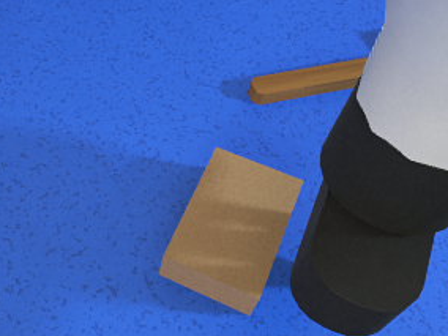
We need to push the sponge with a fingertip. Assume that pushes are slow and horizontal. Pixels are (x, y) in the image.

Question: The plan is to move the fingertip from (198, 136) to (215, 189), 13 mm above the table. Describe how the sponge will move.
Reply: It slides, and turns clockwise by about 10° (seen from above).
